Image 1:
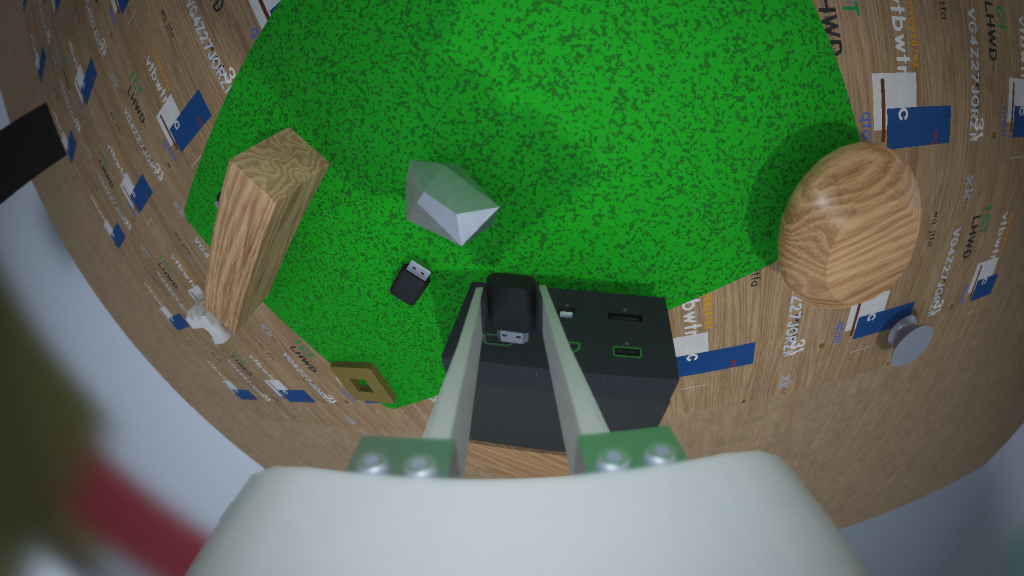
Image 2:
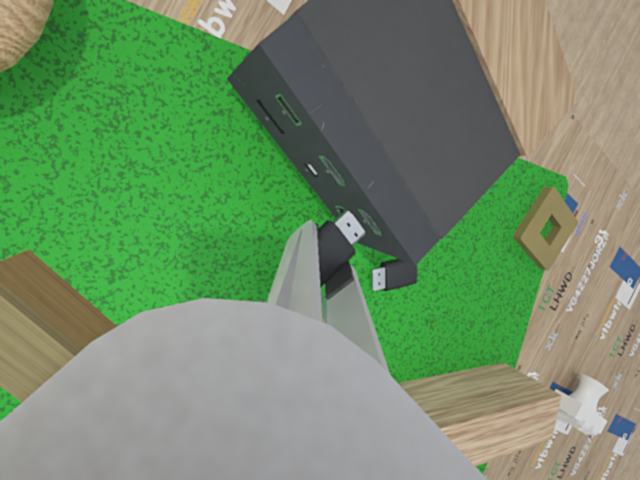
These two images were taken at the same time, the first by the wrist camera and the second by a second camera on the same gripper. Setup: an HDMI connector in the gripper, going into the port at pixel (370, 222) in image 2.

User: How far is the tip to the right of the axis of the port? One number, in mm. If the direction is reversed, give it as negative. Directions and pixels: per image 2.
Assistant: -4.8

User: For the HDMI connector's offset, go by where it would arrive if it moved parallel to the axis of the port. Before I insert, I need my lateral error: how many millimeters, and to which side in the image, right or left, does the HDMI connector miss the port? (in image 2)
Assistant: 4.8 mm, left

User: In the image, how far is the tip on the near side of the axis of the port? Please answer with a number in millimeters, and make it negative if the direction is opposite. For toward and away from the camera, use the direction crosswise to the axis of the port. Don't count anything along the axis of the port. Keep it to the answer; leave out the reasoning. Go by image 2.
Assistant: +8.5

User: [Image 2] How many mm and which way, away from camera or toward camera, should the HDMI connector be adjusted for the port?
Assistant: 8.5 mm away from the camera.

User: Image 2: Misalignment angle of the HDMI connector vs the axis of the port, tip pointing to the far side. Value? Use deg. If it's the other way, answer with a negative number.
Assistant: 0
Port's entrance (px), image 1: (498, 339)
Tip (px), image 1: (512, 339)
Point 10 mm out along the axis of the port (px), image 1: (497, 324)
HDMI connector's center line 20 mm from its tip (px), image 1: (511, 306)
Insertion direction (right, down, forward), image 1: [0.04, 0.78, 0.63]
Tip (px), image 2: (356, 222)
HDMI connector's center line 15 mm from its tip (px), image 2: (332, 245)
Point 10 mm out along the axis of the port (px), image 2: (356, 237)
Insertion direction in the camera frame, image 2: [0.70, -0.69, 0.18]
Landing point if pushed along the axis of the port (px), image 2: (367, 211)
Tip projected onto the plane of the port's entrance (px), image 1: (513, 349)

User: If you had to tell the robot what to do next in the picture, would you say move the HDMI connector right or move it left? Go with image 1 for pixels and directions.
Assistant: I'd say move it left.

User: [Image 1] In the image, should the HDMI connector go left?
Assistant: Yes
